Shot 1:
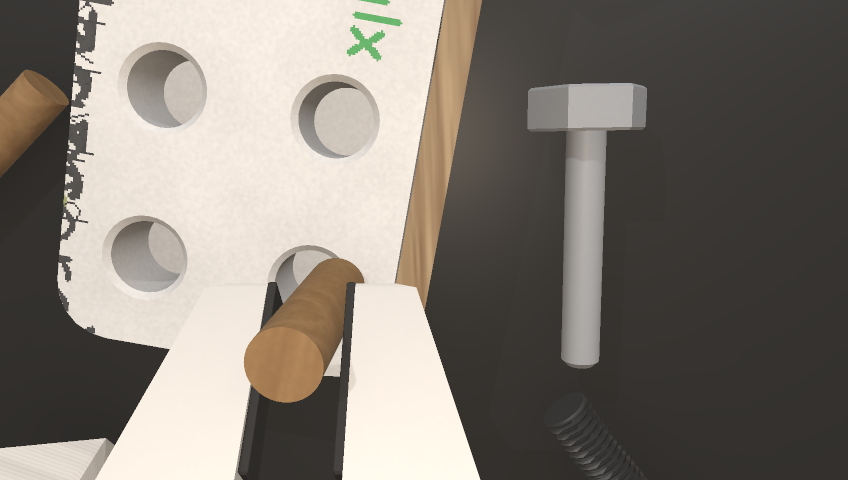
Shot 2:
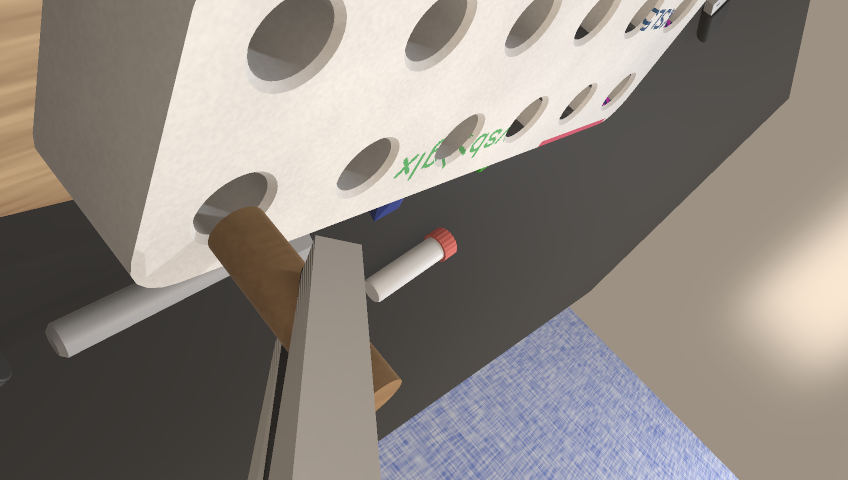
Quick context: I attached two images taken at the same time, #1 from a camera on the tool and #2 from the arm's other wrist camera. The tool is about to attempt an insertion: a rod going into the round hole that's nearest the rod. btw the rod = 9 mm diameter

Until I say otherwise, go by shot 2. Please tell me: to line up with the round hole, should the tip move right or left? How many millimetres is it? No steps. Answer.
1.7 mm right
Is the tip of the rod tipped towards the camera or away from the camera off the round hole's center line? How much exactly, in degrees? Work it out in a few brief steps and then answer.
If it were straight, the rod would be seen about 63° from end-on
It's seen about 59° from end-on
Its back end leans 63 - 59 = 4° towards the camera, so its tip points away from the camera
Final answer: 4 degrees away
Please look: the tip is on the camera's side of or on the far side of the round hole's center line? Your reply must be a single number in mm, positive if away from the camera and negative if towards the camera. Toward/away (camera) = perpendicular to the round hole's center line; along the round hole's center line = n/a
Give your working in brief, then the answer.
Shot 2: tip at (237, 230), round hole at (235, 209)
Shot 1: tip at (336, 285), round hole at (309, 287)
Let g be the gap along the axis, d the offset away from shot 2's camera, and s the offset to the right in shot 2
s ≈ -1.7 mm
In shot 2 it looks 2.3 mm out along the axis: 0.88 g + 0.48 d + 0.01 s = 2.3
In shot 1 it looks -2.8 mm out along the axis: 0.29 g - 0.87 d - 0.39 s = -2.8
Solving: g = 0.4 mm, d = 4.1 mm
Final answer: 4.1
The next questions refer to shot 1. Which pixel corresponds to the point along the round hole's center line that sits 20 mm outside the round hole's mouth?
(281, 323)
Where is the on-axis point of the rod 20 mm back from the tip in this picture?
(307, 329)
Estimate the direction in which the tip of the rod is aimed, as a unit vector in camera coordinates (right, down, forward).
[0.06, -0.23, 0.97]
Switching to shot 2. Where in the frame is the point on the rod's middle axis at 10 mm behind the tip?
(277, 280)
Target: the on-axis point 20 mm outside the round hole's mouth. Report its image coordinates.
(327, 318)
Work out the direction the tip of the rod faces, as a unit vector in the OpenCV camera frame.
[-0.64, -0.70, 0.33]
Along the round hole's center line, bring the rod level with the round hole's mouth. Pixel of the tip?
(235, 227)
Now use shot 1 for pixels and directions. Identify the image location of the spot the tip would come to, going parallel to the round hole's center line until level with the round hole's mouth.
(337, 284)
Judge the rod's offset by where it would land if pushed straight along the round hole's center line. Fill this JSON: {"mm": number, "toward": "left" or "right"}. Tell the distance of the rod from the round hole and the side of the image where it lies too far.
{"mm": 4.4, "toward": "right"}
